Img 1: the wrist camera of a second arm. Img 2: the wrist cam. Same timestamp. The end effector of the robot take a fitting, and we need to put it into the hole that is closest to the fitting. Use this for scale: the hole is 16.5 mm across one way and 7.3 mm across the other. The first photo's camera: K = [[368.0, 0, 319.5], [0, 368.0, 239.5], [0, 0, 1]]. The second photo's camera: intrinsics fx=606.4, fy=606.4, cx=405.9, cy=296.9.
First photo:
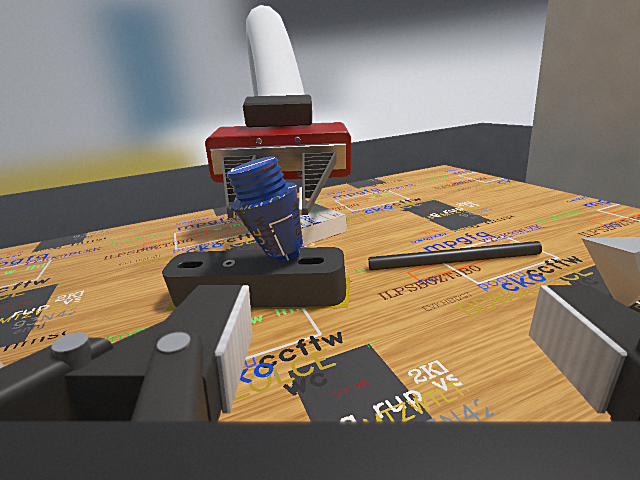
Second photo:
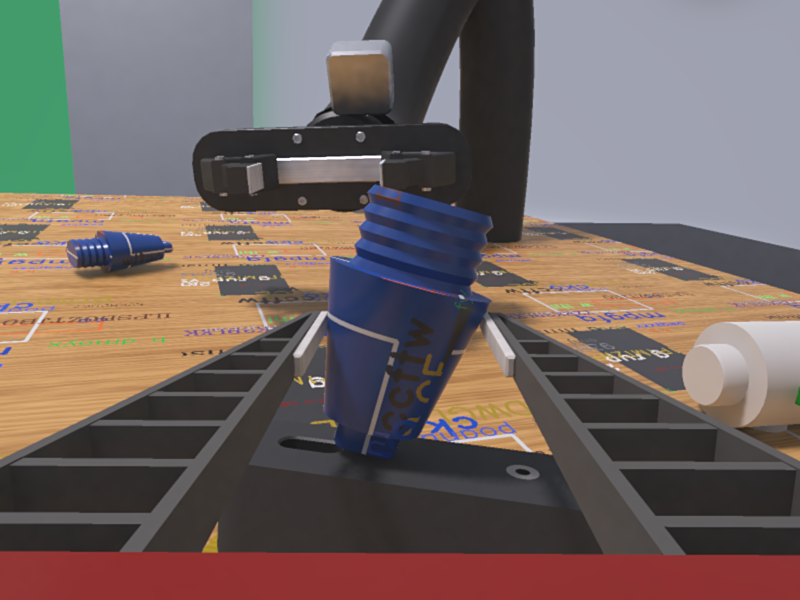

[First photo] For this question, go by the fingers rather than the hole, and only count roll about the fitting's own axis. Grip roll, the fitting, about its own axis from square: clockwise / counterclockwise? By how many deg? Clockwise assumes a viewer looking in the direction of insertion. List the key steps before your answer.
Across its tip, its midline runs from (277, 260) to (299, 254)
Square in the fingers, that would run from (277, 260) to (299, 254)
So it's rolled about 0°
Answer: 0°
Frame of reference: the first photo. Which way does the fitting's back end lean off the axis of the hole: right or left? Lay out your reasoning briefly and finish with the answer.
Tip at (288, 257)
50 mm back along its center line: (260, 187)
If it were straight, that would be at (276, 184)
The difference has a component of 16.2 px left
At about 1.73 px/mm, that's 16.2 / 1.73 = 9.4 mm
Its back end leans asin(9.4 / 50) = 11° that way, so its tip points right
Answer: Left
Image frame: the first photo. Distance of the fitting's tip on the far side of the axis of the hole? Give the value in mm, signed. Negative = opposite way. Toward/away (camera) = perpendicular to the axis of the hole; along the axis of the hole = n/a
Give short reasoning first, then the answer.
The first photo: tip at (288, 257), hole at (310, 260)
The second photo: tip at (364, 448), hole at (311, 444)
Let g be the gap along the axis, d the offset away from the first photo's camera, and s the offset to the right in the first photo
s ≈ -13.5 mm
In the first photo it looks 3.9 mm out along the axis: 0.84 g + 0.54 d + 0.02 s = 3.9
In the second photo it looks -0.8 mm out along the axis: 0.92 g - 0.38 d + 0.02 s = -0.8
Solving: g = 1.6 mm, d = 5.2 mm
Answer: 5.2
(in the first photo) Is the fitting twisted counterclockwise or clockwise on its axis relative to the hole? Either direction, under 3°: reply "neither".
Counterclockwise
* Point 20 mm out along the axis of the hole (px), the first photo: (306, 233)
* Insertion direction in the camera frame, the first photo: [0.10, 0.87, 0.49]
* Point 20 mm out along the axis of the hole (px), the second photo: (315, 369)
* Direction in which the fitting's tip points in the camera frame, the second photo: [-0.26, 0.95, 0.15]
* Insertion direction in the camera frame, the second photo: [-0.08, 0.99, 0.15]
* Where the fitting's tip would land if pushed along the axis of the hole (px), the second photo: (363, 454)
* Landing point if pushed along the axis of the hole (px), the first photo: (288, 259)
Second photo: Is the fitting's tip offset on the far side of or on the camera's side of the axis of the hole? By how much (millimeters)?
Camera's side, 5.3 mm
